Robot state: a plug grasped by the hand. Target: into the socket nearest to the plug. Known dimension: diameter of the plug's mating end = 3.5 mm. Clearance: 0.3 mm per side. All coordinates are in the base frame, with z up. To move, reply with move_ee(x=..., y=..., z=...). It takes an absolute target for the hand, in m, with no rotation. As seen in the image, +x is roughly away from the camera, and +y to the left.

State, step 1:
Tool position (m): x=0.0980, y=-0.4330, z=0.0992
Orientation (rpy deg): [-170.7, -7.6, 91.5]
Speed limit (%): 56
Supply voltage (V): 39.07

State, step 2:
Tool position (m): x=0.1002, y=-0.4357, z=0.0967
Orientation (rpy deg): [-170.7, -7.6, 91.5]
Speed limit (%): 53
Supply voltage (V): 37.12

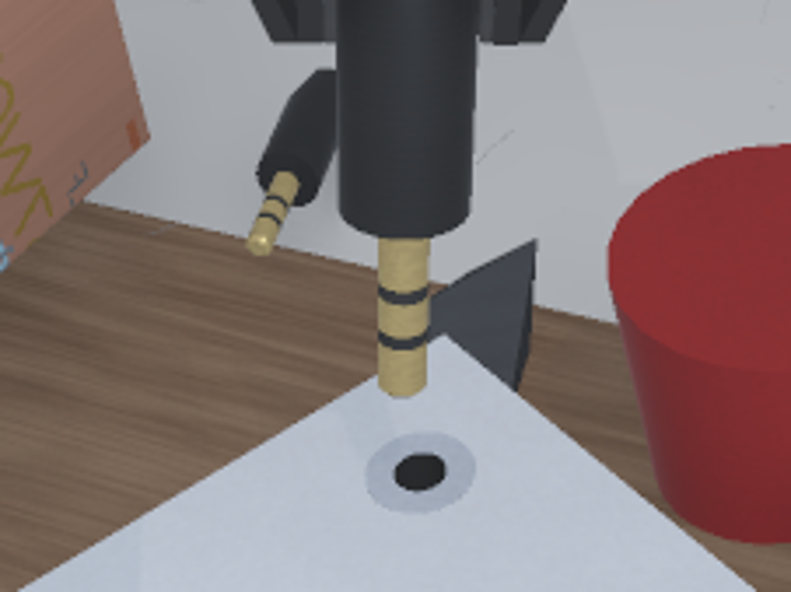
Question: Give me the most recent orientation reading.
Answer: [-170.7, -7.6, 91.5]
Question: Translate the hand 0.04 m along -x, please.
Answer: move_ee(x=0.0602, y=-0.4357, z=0.0967)
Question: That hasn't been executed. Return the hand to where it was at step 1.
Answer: move_ee(x=0.0980, y=-0.4330, z=0.0992)
